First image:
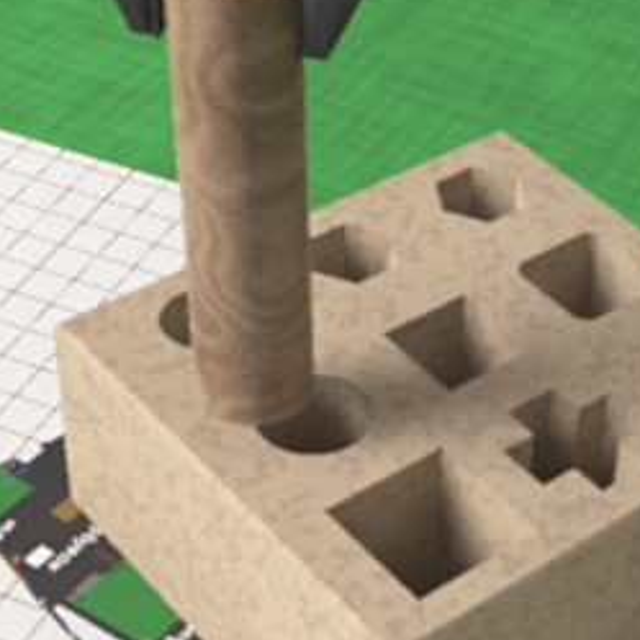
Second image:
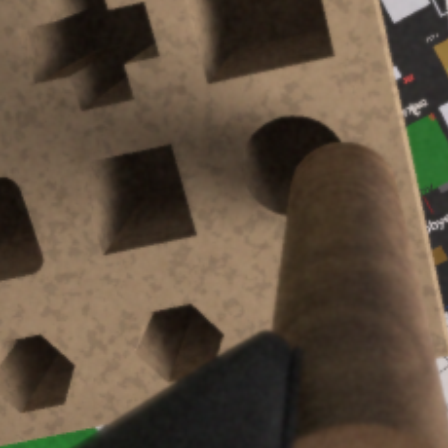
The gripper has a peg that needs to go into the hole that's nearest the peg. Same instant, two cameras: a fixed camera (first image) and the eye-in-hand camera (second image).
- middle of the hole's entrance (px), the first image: (313, 413)
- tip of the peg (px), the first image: (255, 386)
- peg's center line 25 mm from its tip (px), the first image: (250, 297)
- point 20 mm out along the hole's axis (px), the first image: (313, 346)
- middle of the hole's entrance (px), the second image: (294, 166)
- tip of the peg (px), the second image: (343, 192)
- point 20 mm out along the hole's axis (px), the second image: (290, 193)
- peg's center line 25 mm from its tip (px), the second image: (345, 234)
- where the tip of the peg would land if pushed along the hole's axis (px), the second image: (343, 179)
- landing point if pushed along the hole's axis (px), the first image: (256, 420)
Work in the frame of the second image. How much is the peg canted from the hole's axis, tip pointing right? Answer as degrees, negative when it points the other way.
-0.7
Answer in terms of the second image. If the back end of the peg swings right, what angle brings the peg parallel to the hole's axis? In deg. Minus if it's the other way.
-0.7
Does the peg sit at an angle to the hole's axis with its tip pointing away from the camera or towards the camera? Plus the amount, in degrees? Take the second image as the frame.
1.6° towards
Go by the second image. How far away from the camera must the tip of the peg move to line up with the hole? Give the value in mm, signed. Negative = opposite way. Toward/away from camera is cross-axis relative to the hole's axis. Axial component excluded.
-2
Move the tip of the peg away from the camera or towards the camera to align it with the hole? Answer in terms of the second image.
towards
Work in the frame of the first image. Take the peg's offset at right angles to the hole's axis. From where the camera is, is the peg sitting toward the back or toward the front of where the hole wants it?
front
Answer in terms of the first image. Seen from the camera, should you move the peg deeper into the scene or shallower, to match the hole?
Deeper
